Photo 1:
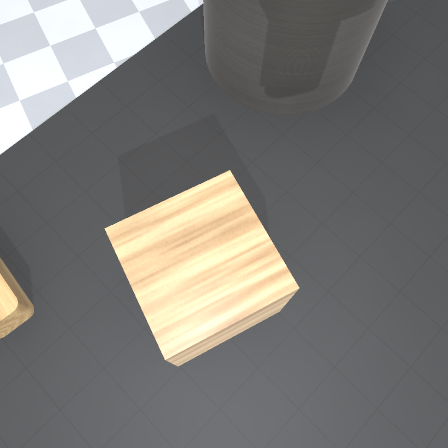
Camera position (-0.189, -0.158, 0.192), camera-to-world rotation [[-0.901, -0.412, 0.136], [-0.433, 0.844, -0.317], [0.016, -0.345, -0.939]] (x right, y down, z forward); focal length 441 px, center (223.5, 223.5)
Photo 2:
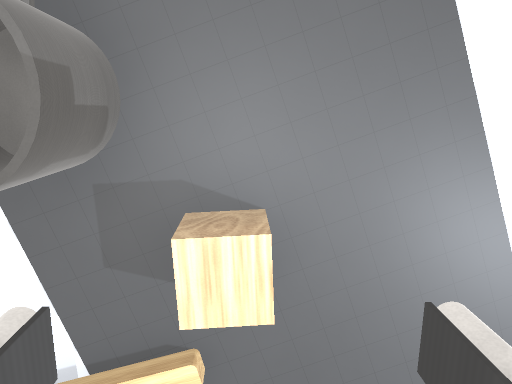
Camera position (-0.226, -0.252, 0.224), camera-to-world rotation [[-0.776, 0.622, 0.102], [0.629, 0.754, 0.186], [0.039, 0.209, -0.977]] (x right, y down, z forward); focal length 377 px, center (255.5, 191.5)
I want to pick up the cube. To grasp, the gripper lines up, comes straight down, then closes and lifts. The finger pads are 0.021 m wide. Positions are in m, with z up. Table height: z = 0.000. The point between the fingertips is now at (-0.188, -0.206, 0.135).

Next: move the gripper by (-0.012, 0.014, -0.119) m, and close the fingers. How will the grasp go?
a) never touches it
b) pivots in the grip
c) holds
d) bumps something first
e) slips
d
